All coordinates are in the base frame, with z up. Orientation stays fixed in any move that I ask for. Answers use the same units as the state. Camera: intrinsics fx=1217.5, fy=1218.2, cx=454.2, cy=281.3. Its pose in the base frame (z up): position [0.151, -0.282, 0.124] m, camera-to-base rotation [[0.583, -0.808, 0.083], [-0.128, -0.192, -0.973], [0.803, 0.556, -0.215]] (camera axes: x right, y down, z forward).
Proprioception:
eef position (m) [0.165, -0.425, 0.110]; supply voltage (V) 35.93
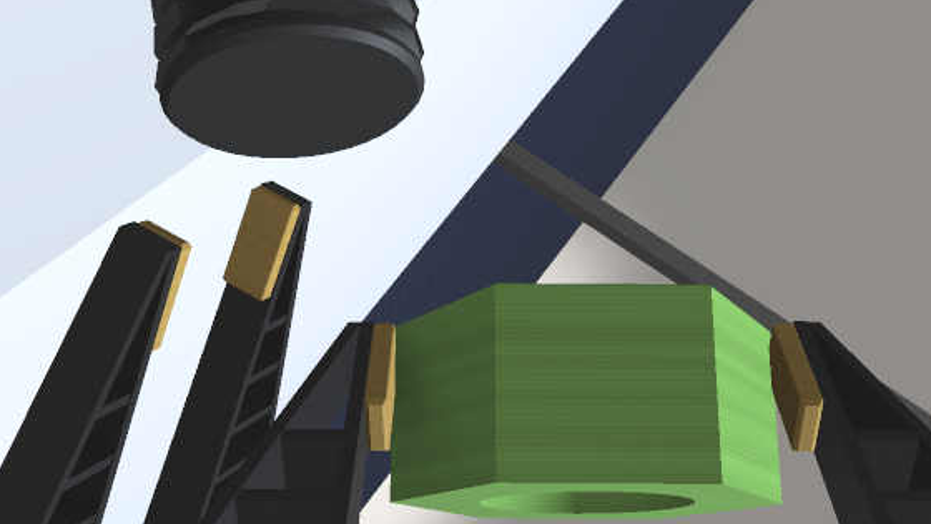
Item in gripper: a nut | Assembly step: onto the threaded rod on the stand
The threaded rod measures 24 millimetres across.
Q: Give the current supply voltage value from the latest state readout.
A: 35.93 V
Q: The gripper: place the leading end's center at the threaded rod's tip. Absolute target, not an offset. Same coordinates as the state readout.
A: [0.162, -0.382, 0.083]
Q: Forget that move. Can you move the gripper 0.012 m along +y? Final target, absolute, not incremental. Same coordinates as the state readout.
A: [0.165, -0.413, 0.110]
